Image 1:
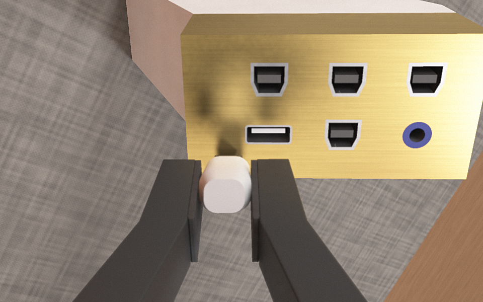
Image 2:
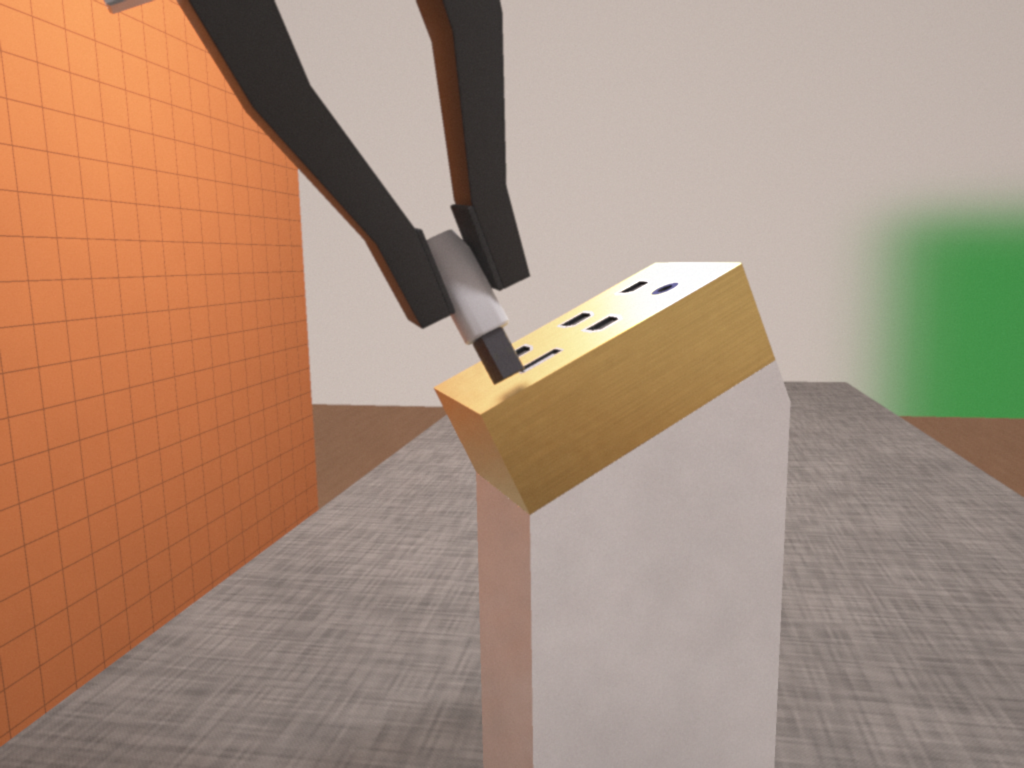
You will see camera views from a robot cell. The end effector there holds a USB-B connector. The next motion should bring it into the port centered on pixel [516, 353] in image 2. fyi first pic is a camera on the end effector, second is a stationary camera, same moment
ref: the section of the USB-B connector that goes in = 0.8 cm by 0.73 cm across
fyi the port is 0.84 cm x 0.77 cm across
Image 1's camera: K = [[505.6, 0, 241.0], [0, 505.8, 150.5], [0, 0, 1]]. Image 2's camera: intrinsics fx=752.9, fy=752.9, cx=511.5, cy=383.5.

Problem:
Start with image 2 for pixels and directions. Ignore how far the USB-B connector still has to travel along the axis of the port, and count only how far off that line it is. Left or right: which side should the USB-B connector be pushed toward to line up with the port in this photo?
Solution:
right
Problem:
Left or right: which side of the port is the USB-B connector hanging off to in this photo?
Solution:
left
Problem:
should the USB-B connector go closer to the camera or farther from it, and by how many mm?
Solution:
farther from the camera, 28 mm
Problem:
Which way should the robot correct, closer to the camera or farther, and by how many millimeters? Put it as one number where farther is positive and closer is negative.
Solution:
+28 mm
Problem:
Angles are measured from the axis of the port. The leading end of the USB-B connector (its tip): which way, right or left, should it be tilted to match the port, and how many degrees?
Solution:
Left, 3°
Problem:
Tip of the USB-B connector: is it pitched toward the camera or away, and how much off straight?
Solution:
Toward, 18°
